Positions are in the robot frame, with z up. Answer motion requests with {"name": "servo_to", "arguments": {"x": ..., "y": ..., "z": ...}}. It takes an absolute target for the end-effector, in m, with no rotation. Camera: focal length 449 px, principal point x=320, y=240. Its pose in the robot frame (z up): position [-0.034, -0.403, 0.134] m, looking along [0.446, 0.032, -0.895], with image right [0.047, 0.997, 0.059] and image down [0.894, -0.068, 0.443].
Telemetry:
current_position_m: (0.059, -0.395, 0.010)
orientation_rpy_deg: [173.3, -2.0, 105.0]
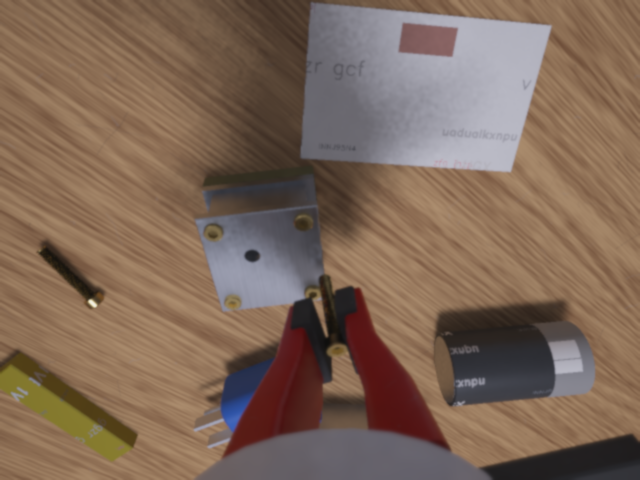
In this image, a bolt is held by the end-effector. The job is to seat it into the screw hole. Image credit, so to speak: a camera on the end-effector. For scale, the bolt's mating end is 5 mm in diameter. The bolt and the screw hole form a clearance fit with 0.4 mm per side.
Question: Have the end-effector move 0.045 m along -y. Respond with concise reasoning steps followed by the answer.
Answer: Now at (0.059, -0.395, 0.010)
Move by (0.000, -0.045, 0.000)
x: 0.059 + 0.000 = 0.059
y: -0.395 - 0.045 = -0.440
z: 0.010 + 0.000 = 0.010
So: {"name": "servo_to", "arguments": {"x": 0.059, "y": -0.440, "z": 0.010}}
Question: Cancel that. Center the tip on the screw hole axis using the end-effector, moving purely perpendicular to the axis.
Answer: {"name": "servo_to", "arguments": {"x": 0.049, "y": -0.421, "z": 0.012}}
